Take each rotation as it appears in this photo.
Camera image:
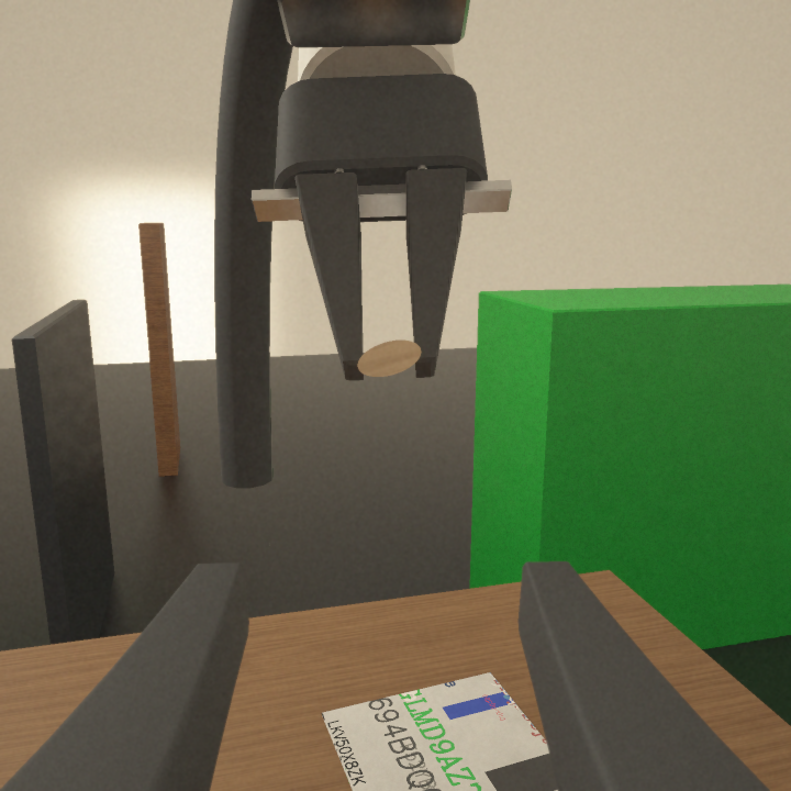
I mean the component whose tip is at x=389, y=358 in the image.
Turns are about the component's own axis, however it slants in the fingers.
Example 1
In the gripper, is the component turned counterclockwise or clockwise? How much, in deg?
Counterclockwise, 14°
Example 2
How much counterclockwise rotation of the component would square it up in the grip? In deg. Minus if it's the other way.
-14
